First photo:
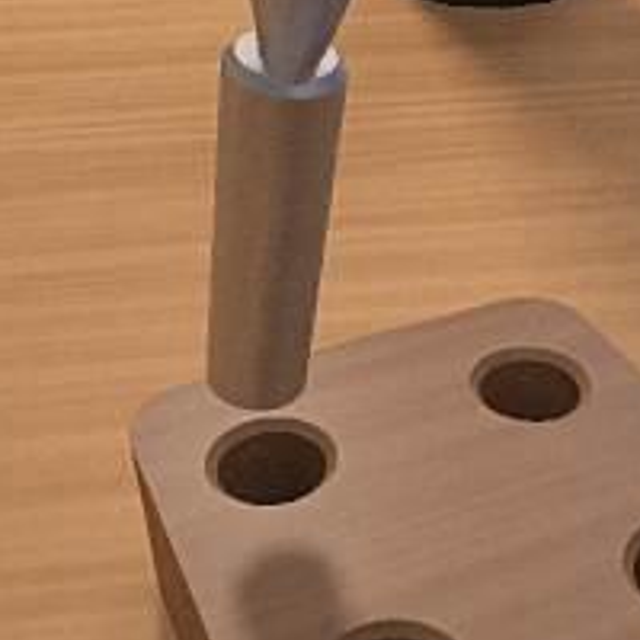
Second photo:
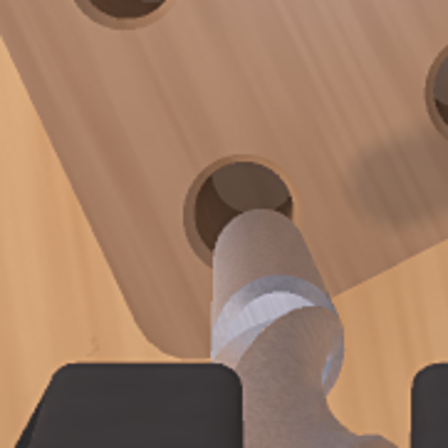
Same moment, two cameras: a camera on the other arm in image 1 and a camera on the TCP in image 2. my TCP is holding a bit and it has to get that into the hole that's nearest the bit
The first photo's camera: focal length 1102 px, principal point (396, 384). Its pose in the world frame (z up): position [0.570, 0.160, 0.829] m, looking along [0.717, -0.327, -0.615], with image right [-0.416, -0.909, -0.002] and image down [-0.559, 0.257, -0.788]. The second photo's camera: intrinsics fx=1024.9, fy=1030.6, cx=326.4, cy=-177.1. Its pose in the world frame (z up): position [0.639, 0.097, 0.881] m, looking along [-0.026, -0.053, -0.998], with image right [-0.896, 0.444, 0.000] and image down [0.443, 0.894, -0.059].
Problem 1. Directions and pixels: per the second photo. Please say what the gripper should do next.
Tilt the bit's back end 4° to the left and 10° further from the camera, pivoting on its leading end. Shift the bit 3.3 mm to the left. Then guide it straight in.
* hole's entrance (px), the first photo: (271, 459)
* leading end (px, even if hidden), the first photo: (255, 382)
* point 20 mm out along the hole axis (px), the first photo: (258, 326)
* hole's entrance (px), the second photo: (243, 215)
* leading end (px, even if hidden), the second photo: (260, 256)
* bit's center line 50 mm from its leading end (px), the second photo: (286, 385)
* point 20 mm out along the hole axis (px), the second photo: (229, 270)
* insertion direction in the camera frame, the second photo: [0.00, 0.06, 1.00]
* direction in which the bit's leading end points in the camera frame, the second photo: [-0.10, 0.22, 0.97]
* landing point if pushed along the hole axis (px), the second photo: (267, 218)
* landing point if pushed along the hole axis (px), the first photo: (265, 477)
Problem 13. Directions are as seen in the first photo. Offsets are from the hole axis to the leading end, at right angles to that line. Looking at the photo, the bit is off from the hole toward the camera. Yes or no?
Yes
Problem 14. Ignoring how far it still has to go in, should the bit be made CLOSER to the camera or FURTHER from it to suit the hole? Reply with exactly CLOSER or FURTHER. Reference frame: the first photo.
FURTHER
